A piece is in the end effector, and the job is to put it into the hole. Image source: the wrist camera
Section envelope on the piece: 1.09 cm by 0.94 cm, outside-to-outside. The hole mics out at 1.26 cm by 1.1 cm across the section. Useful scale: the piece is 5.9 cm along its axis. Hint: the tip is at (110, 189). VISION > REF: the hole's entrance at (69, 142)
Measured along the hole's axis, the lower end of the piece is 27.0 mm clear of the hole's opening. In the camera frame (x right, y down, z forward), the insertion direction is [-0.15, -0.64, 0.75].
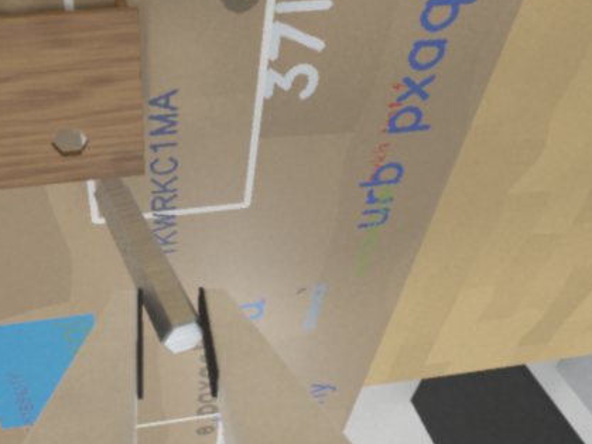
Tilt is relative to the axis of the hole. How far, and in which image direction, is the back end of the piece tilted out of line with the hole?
12° to the right

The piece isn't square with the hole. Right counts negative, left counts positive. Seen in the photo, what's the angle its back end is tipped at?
-12°

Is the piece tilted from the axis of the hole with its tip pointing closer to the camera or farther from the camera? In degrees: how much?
3 degrees farther

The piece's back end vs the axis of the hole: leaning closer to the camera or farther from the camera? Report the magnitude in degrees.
3 degrees closer

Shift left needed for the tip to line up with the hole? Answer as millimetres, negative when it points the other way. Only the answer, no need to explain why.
+11.4

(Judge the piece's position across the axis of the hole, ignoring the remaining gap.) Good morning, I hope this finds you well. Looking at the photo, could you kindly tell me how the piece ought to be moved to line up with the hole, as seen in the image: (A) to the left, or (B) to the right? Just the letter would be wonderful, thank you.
A

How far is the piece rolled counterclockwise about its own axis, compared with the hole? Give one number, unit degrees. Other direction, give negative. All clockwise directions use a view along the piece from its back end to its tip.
-2

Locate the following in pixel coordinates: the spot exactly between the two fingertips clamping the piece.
(170, 298)

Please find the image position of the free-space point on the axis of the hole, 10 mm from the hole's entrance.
(70, 160)

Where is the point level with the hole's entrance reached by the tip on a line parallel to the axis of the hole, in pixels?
(104, 139)
